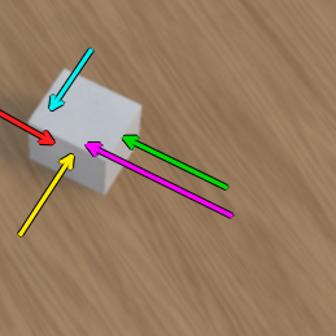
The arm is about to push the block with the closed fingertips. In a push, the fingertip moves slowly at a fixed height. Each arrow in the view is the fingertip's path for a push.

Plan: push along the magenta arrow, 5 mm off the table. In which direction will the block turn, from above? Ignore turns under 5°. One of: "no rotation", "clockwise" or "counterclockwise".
no rotation
